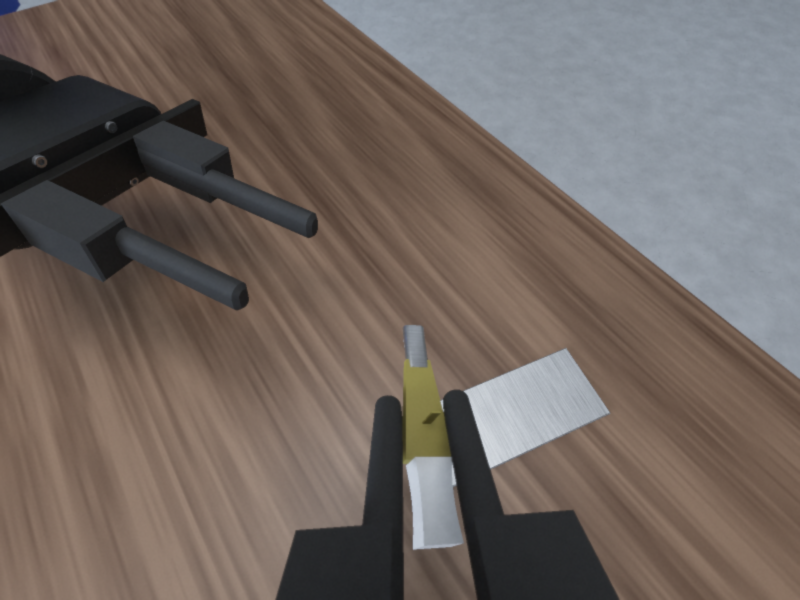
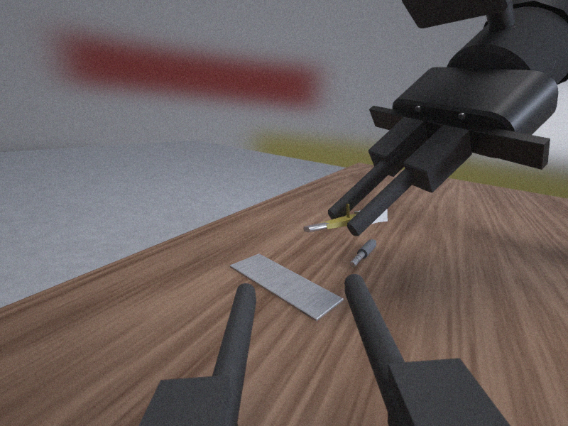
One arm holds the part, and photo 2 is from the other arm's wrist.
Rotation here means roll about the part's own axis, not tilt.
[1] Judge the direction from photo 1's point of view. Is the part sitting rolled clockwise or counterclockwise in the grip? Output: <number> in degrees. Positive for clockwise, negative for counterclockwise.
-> 19

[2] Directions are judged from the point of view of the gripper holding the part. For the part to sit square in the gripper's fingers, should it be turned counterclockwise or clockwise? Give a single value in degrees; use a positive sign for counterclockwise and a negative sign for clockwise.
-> 19
